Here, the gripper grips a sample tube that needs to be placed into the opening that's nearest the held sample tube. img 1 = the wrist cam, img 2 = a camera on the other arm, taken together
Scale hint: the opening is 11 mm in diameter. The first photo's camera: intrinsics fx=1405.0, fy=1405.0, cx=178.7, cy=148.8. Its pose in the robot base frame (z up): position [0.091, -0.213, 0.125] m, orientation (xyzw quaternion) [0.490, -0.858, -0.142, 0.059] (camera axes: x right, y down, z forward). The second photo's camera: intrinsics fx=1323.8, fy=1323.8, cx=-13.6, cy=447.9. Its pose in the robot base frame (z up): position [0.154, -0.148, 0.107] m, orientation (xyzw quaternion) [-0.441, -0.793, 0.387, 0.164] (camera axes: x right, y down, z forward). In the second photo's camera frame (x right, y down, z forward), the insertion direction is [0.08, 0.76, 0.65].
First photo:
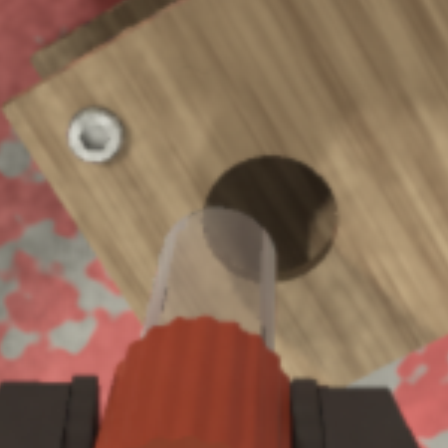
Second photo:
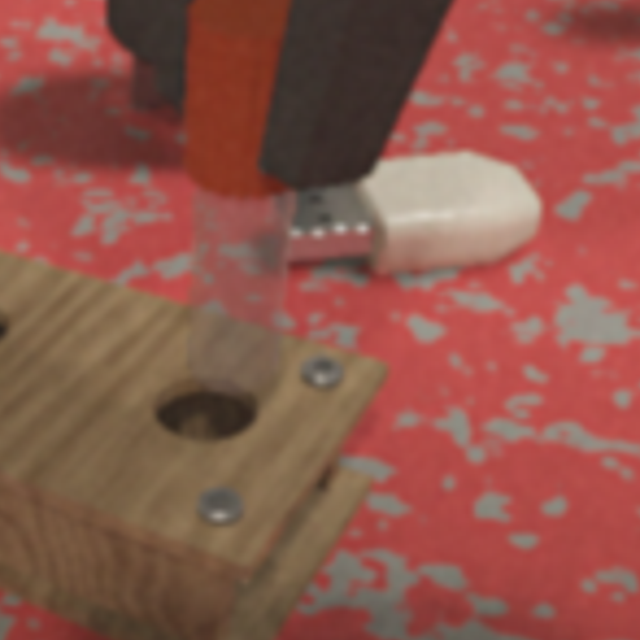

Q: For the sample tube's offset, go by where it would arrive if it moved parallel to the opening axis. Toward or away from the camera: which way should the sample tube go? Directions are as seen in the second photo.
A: Away from the camera
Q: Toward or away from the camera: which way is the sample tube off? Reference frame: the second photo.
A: Toward the camera
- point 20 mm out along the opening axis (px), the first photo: (277, 324)
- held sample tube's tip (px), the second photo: (231, 367)
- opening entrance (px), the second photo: (205, 407)
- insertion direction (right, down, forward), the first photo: [0.04, -0.30, 0.95]
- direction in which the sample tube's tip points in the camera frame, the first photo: [0.07, -0.30, 0.95]
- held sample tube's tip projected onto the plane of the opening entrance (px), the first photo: (219, 220)
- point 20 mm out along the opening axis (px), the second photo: (211, 244)
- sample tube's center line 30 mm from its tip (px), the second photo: (252, 88)
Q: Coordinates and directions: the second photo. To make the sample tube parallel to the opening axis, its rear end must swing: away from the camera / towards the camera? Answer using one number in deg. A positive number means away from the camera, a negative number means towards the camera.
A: 2
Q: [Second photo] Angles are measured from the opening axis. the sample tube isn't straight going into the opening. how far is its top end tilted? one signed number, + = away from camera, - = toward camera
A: -2°
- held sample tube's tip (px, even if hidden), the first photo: (218, 257)
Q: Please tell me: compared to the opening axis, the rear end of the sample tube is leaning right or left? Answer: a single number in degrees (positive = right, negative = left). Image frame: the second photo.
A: 1
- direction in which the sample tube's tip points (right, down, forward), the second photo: [0.07, 0.74, 0.67]
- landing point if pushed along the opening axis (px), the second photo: (228, 429)
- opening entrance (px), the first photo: (270, 220)
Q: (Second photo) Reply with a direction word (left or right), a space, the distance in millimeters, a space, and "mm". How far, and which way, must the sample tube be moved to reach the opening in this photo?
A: left 2.4 mm
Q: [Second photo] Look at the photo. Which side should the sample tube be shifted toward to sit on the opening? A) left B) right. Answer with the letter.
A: A
